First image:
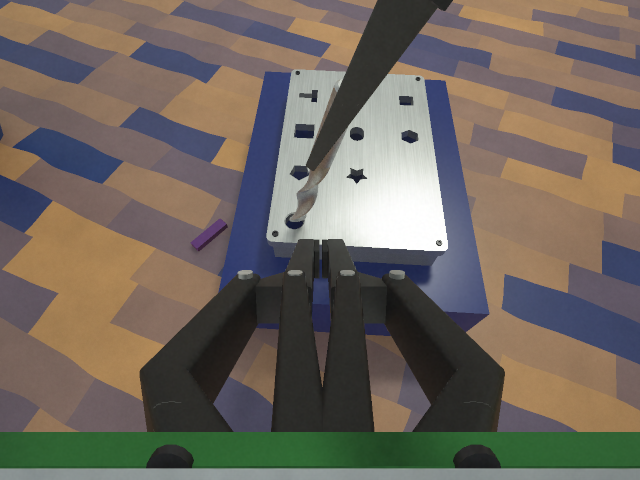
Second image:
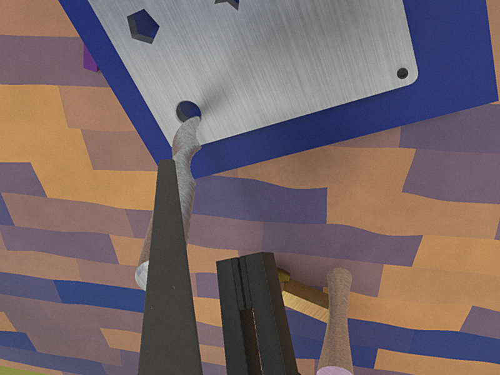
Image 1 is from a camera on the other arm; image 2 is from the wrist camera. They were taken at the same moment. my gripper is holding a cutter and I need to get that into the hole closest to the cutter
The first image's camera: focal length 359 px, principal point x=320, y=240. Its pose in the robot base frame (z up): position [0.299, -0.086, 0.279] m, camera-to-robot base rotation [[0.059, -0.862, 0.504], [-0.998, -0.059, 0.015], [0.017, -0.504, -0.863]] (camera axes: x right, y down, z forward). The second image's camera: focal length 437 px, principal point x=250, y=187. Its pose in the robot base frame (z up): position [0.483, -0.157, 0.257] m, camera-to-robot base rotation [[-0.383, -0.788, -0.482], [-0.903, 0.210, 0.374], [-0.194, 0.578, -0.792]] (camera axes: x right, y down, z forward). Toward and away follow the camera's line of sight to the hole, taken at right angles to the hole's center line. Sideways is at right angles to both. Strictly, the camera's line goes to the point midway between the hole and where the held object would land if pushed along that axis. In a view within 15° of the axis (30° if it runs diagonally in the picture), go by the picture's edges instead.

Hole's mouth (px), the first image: x=294, y=220
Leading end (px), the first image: x=297, y=217
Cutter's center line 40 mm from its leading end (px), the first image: x=313, y=177
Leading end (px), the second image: x=191, y=126
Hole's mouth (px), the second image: x=188, y=113
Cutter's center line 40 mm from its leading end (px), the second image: x=181, y=170
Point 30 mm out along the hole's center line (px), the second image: x=165, y=147
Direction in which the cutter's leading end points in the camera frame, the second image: [-0.03, -0.51, 0.86]
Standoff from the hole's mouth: 8 mm
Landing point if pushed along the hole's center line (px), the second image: x=196, y=118
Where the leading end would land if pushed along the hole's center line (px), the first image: x=298, y=225

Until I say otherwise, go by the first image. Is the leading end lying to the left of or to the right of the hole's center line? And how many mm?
Right, 2 mm

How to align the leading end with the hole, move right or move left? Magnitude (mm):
Left, 2 mm

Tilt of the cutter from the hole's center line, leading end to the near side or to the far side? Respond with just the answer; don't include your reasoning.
Far side

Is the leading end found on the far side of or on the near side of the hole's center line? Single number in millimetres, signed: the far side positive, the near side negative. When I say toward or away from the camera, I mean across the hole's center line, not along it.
-4

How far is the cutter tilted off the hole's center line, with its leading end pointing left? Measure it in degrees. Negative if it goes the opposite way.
14

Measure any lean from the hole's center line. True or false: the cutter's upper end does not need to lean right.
true

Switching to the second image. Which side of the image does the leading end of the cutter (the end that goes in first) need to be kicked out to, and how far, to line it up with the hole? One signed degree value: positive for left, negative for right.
-8°
